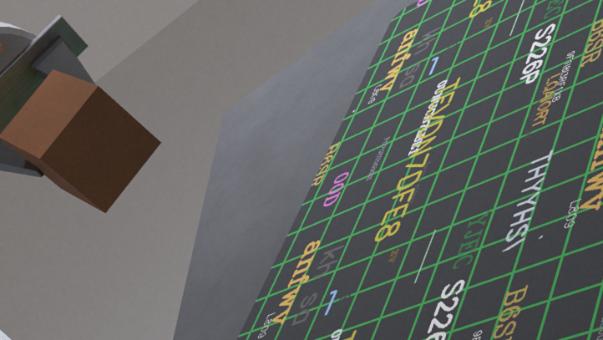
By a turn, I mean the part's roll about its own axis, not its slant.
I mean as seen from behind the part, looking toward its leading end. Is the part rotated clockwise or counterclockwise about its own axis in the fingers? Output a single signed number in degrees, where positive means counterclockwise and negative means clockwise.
-6
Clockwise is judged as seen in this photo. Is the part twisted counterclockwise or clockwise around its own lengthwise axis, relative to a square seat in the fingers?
counterclockwise
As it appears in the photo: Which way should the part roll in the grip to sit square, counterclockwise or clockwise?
clockwise
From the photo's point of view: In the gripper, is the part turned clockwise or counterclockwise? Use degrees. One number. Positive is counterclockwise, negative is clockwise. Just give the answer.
6
